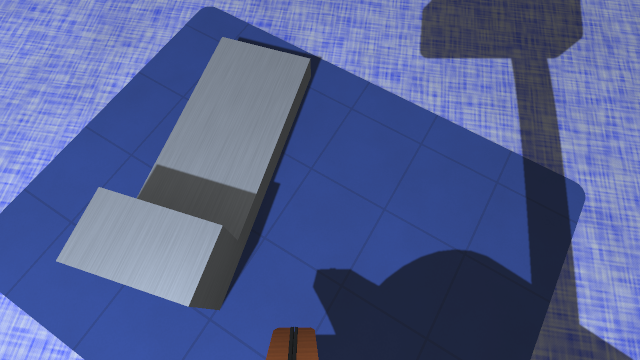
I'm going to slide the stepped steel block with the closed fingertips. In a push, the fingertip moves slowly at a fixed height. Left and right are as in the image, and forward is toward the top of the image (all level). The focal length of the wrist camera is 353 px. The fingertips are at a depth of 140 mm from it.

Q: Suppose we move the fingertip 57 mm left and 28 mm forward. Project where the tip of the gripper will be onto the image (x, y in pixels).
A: [161, 261]

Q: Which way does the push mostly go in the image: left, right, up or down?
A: left

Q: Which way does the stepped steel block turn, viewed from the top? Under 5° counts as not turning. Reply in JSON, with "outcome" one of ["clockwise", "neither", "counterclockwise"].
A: {"outcome": "clockwise"}
